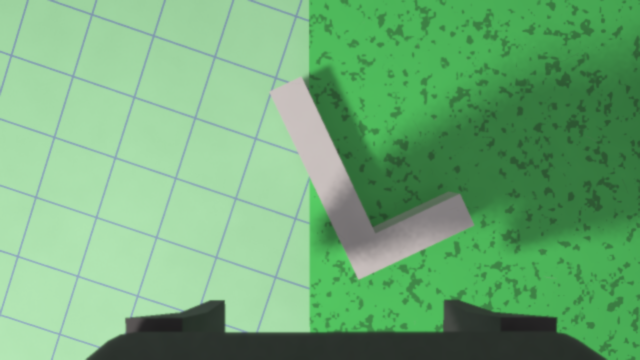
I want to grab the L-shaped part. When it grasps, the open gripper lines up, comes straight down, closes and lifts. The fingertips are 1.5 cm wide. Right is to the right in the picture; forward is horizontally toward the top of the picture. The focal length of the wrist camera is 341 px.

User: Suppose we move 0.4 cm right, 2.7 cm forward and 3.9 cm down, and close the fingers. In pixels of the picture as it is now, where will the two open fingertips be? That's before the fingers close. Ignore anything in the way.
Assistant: (251, 236) and (424, 236)

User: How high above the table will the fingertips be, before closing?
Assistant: 0.8 cm

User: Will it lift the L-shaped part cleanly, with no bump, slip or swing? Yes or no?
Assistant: No
